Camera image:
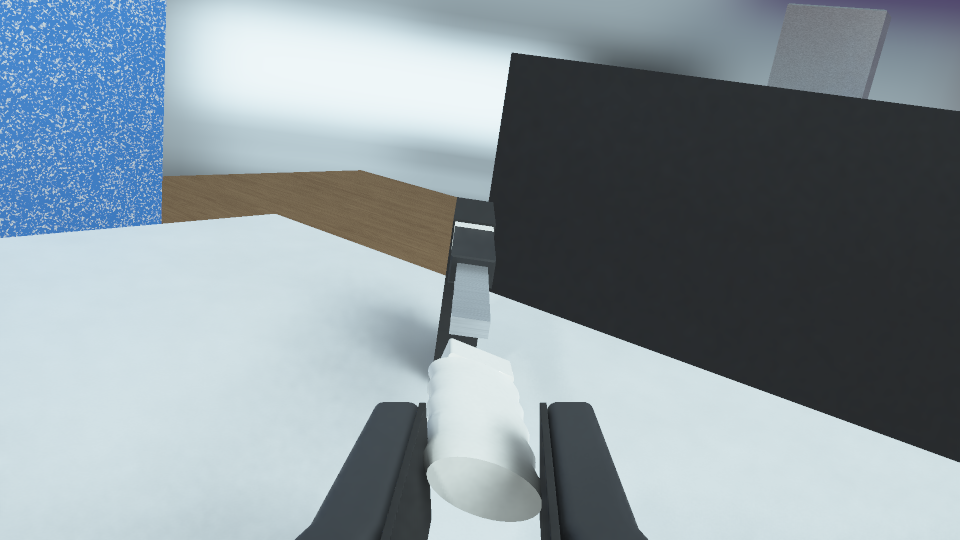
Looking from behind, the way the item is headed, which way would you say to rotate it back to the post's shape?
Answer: Counterclockwise.

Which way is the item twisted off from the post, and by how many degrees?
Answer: Clockwise, 15°

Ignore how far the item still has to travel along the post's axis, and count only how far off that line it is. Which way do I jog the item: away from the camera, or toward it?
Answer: away

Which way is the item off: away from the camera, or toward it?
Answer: toward

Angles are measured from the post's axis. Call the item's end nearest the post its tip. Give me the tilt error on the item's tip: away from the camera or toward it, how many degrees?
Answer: Away from the camera, 3°

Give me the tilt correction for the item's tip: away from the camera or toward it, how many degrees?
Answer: Toward the camera, 3°

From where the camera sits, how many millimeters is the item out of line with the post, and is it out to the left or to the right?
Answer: 0.8 mm, to the right

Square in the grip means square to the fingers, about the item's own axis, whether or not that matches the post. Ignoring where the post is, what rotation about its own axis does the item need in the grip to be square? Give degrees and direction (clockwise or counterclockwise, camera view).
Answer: 25° counterclockwise

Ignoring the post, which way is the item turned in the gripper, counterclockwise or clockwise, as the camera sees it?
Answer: It's turned clockwise in the gripper.

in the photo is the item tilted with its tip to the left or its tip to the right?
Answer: left
